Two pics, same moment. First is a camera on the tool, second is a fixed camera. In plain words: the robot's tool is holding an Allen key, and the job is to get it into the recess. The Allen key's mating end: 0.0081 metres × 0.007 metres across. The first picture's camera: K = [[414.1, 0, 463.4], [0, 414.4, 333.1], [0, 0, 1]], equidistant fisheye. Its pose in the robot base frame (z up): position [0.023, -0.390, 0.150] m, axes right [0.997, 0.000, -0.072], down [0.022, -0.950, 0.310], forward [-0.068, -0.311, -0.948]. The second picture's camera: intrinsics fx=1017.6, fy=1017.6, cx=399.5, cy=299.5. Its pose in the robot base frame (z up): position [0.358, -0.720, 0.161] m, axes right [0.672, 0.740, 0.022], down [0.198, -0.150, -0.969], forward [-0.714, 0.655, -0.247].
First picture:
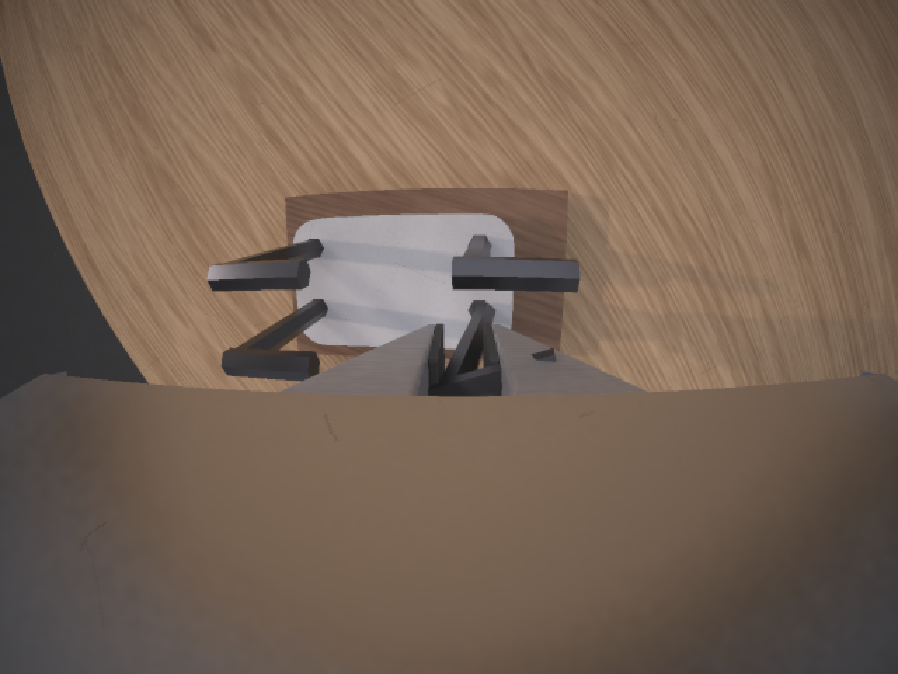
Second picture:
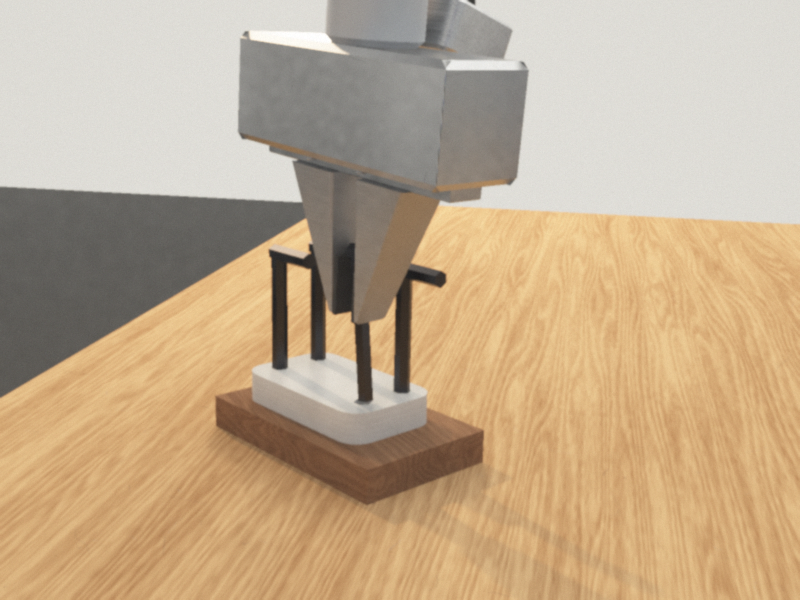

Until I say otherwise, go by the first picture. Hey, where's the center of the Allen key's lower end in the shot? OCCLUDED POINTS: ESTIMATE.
(485, 312)
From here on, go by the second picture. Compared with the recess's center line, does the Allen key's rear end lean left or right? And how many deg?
left, 4°
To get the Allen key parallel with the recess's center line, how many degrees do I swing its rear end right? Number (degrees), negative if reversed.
4
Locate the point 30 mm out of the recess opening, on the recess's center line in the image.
(363, 339)
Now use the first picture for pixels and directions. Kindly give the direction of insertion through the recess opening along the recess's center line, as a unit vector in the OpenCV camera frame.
[0.07, -0.31, 0.95]
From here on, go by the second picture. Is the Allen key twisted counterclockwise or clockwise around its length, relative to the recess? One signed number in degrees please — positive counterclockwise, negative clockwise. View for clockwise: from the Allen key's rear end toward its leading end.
20
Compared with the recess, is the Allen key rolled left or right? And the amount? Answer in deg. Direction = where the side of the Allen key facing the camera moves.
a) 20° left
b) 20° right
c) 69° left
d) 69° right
b
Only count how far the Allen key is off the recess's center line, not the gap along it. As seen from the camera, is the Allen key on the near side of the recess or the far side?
near
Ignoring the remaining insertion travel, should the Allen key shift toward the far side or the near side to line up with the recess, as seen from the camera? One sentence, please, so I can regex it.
It should shift toward the far side.
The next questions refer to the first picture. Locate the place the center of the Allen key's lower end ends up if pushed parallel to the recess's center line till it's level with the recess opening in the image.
(486, 311)
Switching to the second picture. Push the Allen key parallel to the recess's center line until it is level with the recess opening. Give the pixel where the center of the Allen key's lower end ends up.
(365, 403)
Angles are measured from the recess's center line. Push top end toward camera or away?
toward
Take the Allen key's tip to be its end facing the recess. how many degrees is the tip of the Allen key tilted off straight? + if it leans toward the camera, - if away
+4°
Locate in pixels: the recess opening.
(362, 401)
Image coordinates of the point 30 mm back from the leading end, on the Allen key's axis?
(362, 336)
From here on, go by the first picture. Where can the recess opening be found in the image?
(479, 310)
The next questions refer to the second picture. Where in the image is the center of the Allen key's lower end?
(365, 400)
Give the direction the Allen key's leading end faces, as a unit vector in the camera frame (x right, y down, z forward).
[0.04, 0.98, 0.19]
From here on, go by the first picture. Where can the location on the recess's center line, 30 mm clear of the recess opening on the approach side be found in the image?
(475, 335)
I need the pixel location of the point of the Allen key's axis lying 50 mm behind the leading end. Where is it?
(465, 362)
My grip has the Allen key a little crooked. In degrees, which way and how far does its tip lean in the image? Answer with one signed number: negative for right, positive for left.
-5°
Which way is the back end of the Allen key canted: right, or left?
It's canted left.
